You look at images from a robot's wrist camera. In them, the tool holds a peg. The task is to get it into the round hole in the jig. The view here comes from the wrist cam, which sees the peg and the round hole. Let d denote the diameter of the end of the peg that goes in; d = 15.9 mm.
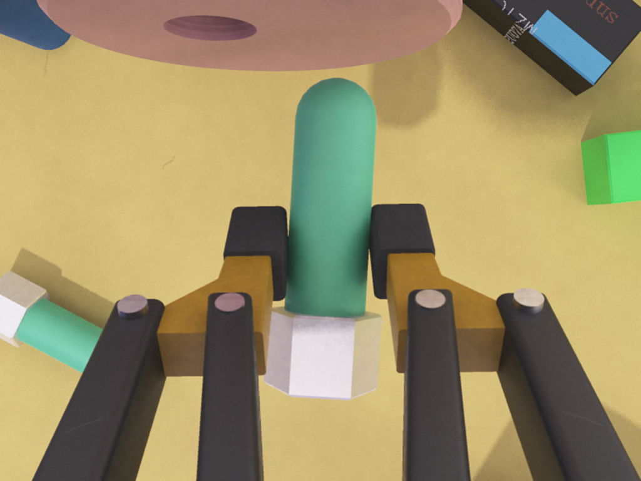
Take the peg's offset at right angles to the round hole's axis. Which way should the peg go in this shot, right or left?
It should go left.
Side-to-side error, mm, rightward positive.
24.6 mm
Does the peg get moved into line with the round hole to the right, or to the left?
left
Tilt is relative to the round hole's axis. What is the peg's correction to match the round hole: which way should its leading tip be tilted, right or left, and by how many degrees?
Left, 3 degrees
